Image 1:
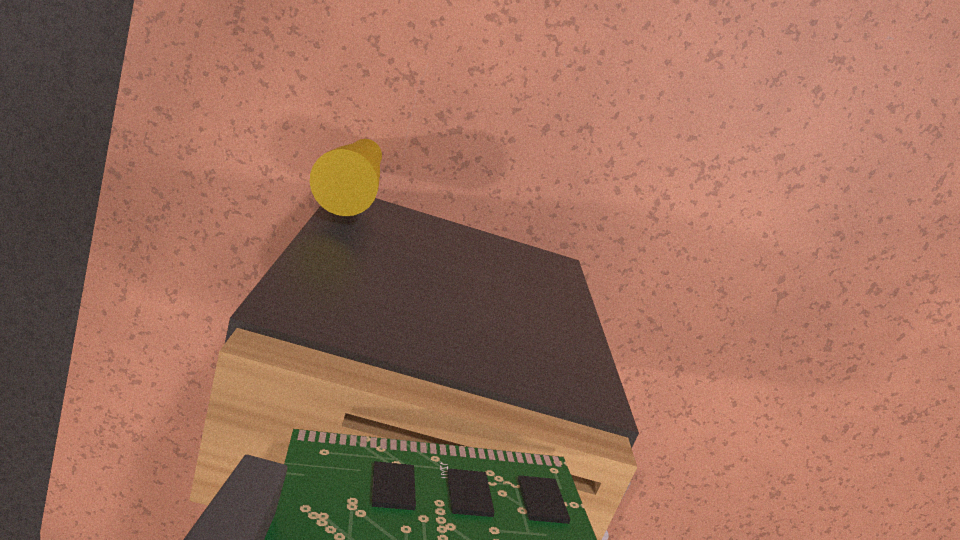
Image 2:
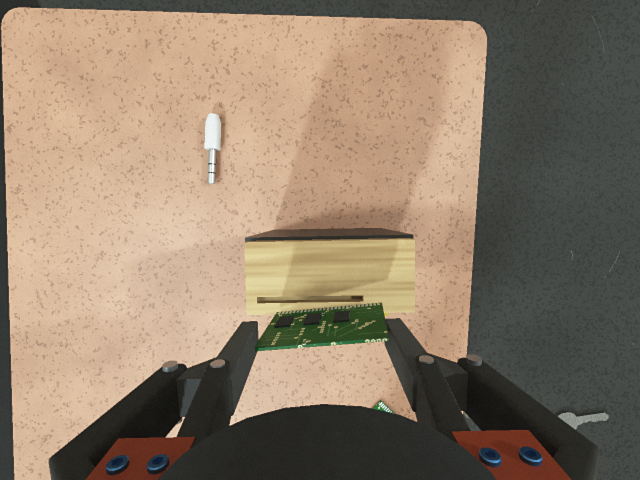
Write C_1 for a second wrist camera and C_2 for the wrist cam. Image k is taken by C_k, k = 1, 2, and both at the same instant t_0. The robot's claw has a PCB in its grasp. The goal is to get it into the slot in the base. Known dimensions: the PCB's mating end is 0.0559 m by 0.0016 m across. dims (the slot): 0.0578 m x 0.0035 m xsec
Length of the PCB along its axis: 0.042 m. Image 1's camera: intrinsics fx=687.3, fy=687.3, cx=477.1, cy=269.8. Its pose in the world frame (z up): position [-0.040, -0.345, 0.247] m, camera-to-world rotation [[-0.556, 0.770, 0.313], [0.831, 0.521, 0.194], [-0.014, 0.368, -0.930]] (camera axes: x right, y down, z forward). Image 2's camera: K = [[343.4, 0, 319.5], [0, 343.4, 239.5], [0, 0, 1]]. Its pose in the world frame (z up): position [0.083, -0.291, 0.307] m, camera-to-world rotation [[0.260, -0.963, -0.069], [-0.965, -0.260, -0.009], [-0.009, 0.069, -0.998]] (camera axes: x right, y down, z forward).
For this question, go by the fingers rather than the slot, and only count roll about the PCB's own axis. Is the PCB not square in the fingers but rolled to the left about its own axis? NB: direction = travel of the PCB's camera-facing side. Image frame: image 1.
yes
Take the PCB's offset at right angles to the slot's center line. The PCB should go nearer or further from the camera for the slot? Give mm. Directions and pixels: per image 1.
Further, 6 mm.
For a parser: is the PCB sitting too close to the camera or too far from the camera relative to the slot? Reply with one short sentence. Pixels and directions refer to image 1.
It is too close to the camera.
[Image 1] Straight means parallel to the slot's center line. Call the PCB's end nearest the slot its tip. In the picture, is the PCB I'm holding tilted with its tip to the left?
Yes
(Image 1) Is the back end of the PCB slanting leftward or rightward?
It slants rightward.
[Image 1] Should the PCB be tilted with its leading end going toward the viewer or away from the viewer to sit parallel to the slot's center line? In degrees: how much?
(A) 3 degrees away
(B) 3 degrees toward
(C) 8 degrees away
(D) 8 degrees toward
B
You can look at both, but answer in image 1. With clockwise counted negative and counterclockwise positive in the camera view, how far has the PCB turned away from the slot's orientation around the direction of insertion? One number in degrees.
+7°
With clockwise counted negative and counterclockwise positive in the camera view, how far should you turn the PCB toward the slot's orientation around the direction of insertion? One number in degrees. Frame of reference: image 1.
-7°
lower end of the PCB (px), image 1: (432, 445)
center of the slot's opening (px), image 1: (473, 454)
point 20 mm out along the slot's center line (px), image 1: (471, 520)
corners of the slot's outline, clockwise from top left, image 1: (345, 412), (601, 482), (595, 495), (341, 426)
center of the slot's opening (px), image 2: (310, 299)
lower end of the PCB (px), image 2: (328, 308)
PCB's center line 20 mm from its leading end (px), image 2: (324, 323)
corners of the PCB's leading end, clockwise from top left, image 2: (278, 311), (380, 302), (380, 305), (278, 314)
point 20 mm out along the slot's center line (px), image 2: (308, 309)
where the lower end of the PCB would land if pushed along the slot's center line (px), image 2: (328, 305)
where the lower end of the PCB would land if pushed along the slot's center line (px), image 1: (434, 429)
